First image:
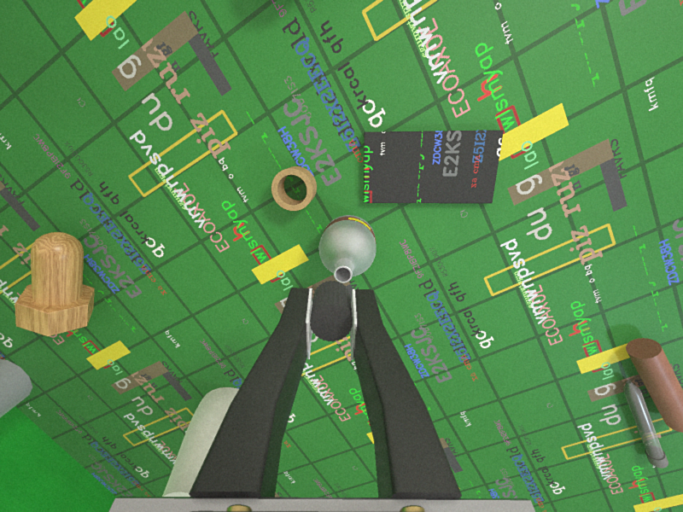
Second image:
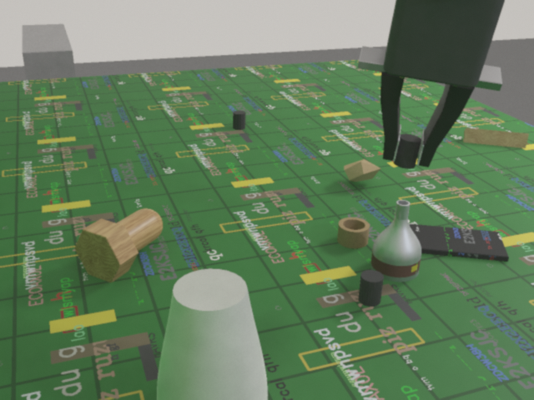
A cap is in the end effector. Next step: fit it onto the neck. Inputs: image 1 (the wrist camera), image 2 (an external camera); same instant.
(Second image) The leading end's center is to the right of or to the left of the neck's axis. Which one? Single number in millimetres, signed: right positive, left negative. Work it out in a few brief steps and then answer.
Leading end at [404, 164], neck at [403, 202]
Gap along the axis ≈ 30.9 mm
Pushed straight on, it lands at [399, 201]
Its miss has a component of 4.1 px left
Scale that way ≈ 1.32 px/mm
Offset = 4.1 / 1.32 = 3.1 mm
So: -3.1
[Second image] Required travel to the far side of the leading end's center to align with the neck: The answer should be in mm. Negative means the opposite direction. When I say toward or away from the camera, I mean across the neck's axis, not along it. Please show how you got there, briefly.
The second image: leading end at [404, 164], neck at [403, 202]
The first image: leading end at [332, 297], neck at [343, 274]
Let g be the gap along the axis, d the offset away from the second image's camera, and s the offset to the right in the second image
s ≈ -3.1 mm
In the second image it looks 28.8 mm out along the axis: 0.9 g + 0.43 d = 28.8
In the first image it looks 10.9 mm out along the axis: 0.41 g - 0.91 d - 0.06 s = 10.9
Solving: g = 31.0 mm, d = 2.2 mm
So: -2.2
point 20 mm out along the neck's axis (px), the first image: [340, 291]
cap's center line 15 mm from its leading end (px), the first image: [331, 314]
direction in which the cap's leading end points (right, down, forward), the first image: [-0.02, -0.35, 0.94]
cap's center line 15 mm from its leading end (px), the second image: [408, 146]
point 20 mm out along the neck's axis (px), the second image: [406, 179]
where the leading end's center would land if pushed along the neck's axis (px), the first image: [337, 270]
